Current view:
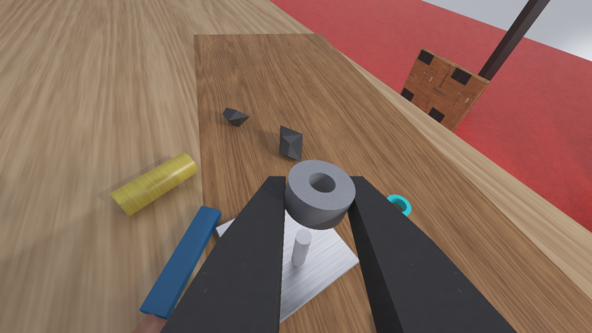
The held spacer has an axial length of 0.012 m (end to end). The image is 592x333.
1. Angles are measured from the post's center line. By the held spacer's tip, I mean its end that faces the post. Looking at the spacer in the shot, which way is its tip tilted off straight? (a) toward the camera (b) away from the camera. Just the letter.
a
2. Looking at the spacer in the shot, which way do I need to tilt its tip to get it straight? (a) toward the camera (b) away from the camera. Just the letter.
b
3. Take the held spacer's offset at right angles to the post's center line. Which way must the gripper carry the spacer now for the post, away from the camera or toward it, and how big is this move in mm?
Away from the camera, 7.4 mm.
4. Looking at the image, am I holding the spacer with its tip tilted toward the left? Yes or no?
Yes
